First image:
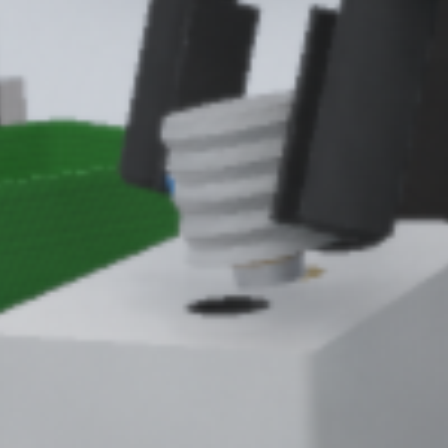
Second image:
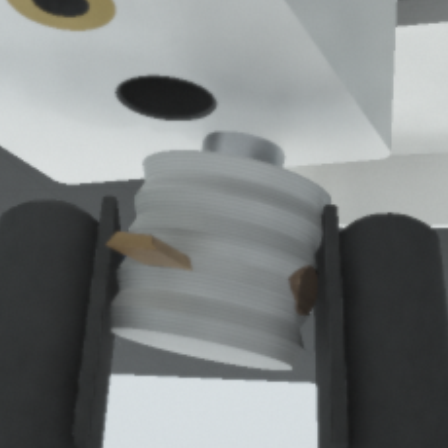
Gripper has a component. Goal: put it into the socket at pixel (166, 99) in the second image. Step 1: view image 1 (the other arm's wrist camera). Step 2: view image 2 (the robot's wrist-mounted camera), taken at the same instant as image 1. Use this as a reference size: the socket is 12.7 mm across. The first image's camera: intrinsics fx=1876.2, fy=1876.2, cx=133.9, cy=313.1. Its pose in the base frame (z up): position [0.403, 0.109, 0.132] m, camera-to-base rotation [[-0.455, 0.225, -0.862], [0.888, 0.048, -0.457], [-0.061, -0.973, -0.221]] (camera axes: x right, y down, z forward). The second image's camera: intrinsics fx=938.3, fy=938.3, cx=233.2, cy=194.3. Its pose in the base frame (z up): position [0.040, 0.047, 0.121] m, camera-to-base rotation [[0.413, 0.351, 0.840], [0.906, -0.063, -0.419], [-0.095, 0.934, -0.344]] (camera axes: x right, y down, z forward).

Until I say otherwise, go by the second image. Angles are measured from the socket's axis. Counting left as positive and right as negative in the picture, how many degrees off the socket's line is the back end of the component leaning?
6°

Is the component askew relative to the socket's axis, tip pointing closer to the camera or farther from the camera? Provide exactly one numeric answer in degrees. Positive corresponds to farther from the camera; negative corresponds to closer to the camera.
-5

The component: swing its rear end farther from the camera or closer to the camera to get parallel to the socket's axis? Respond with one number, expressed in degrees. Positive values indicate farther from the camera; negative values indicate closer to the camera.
-5

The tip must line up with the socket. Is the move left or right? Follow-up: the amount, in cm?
left, 1.1 cm

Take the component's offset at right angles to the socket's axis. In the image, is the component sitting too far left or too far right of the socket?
Right
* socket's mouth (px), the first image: [228, 305]
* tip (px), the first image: [271, 280]
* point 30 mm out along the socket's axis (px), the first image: [218, 118]
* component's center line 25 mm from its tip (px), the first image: [242, 120]
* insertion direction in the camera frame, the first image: [0.06, 0.97, 0.22]
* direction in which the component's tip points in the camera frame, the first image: [0.19, 0.96, 0.19]
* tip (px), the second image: [244, 146]
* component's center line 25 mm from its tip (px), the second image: [205, 330]
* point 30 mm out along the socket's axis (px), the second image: [137, 317]
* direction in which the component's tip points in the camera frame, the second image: [0.20, -0.94, 0.26]
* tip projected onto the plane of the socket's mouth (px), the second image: [248, 108]
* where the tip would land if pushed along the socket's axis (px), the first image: [273, 316]

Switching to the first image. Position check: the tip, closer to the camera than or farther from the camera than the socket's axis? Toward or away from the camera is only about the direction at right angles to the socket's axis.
closer

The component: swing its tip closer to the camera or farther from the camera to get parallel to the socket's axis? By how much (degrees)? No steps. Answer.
farther, 2°

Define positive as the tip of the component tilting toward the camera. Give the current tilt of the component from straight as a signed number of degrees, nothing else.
2
